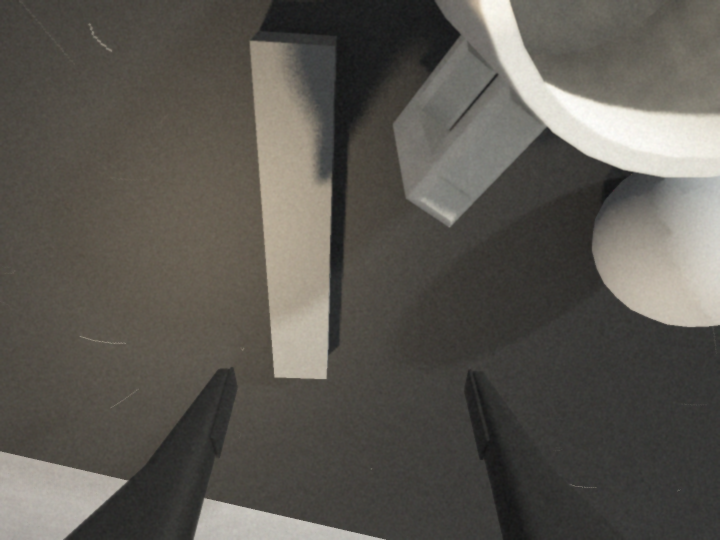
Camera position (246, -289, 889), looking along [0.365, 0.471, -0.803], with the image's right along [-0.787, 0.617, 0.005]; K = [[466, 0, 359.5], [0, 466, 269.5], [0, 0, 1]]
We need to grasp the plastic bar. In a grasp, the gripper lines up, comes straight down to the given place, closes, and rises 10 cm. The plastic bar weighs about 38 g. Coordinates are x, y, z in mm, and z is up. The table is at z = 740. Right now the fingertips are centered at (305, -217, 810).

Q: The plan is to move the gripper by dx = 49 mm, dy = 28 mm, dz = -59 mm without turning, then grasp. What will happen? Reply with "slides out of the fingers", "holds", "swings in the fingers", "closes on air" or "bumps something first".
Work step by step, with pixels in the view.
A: Open fingertips: (235, 350) and (374, 351)
Their height above the table: 11 mm
Way in: clear.
The fingers overlap it by 3 mm from their tips.
Width at the pads: 21 mm
Once gripped, the pads press on it head-on.
Weight: about 38 g
Center of mass: (299, 240), 54 mm horizontally from the middle of where it's gripped
The pads can hold that.
Answer: holds

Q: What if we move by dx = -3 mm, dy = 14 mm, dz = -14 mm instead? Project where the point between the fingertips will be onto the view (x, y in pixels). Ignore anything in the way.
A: (388, 362)

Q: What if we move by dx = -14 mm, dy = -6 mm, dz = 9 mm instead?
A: (382, 371)

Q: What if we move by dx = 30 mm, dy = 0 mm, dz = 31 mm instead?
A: (246, 538)

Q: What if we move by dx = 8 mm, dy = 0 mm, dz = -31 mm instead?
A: (332, 310)
